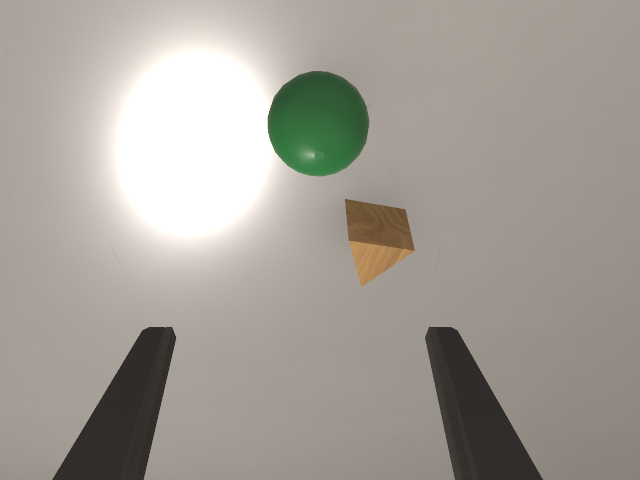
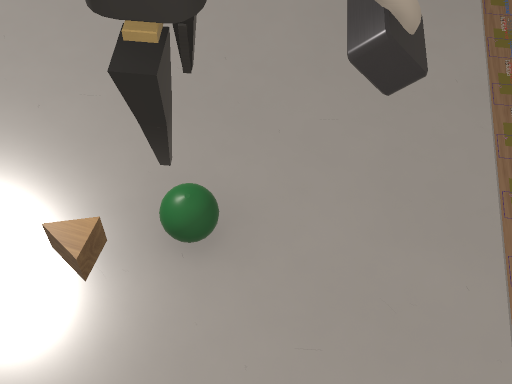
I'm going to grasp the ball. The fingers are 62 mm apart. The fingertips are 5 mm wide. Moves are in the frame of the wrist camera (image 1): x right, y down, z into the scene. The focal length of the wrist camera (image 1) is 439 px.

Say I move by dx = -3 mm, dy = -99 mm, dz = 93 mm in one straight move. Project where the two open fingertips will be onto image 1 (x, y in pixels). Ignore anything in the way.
(236, 72) and (371, 75)

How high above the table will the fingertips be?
-25 mm

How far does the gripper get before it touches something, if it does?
About 112 mm

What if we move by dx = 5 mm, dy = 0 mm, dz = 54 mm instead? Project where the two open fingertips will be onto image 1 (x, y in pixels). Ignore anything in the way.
(238, 300) and (405, 301)

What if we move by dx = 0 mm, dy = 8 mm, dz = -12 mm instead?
(157, 379) and (438, 377)

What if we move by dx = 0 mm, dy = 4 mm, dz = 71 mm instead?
(232, 305) and (384, 305)

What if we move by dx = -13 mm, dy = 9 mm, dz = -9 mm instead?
(105, 380) and (380, 379)

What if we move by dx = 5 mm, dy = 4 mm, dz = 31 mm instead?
(222, 325) and (417, 325)

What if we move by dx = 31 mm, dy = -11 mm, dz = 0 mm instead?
(301, 284) and (550, 285)

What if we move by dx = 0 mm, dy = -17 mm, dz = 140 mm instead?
(257, 249) and (366, 250)
